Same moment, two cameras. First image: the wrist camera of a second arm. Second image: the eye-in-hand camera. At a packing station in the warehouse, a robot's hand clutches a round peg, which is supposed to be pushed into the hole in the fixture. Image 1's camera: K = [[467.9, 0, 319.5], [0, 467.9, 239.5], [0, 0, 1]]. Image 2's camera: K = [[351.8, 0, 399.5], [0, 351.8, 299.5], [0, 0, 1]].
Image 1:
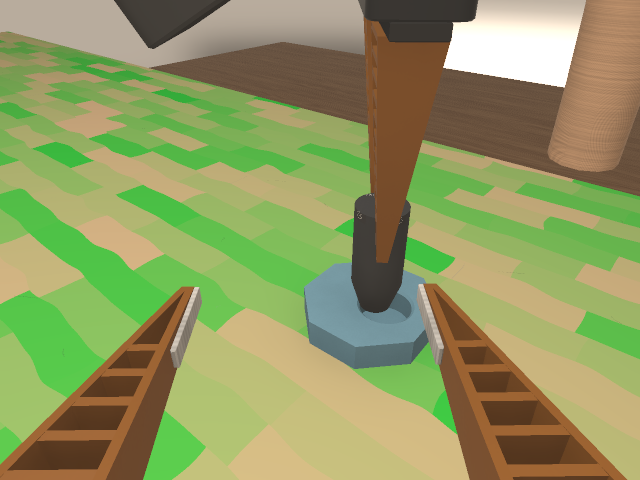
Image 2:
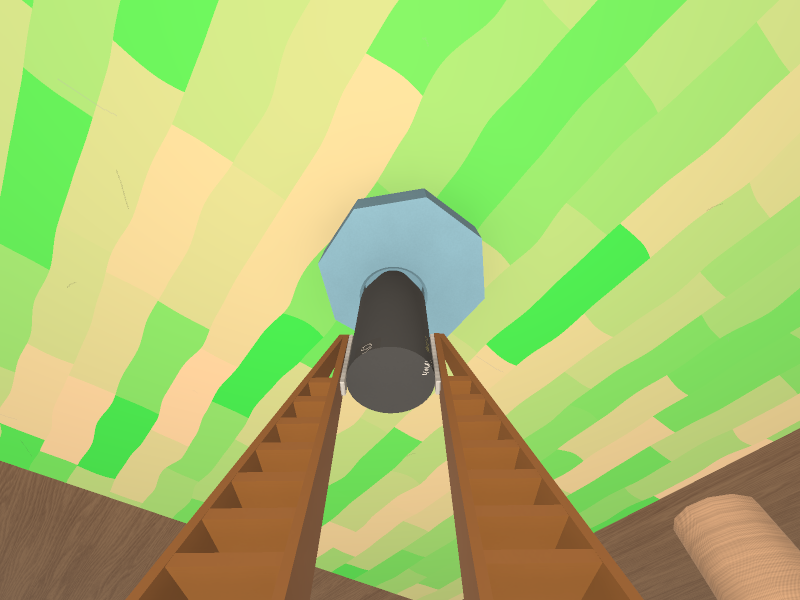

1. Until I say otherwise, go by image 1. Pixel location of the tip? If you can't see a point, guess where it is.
(374, 302)
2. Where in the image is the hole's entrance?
(385, 304)
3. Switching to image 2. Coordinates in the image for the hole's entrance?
(393, 297)
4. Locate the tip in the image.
(393, 287)
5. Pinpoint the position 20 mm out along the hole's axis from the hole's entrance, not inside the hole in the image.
(393, 318)
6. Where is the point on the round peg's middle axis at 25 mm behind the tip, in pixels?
(392, 313)
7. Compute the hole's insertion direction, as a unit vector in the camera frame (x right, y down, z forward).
[0.00, -0.50, 0.86]
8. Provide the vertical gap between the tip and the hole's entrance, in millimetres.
1.2
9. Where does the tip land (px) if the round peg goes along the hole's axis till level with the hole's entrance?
(393, 285)
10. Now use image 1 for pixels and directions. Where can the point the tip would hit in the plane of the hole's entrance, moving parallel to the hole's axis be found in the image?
(374, 304)
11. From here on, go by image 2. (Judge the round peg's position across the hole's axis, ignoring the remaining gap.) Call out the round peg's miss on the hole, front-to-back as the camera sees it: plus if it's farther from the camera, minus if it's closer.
-7.0 mm
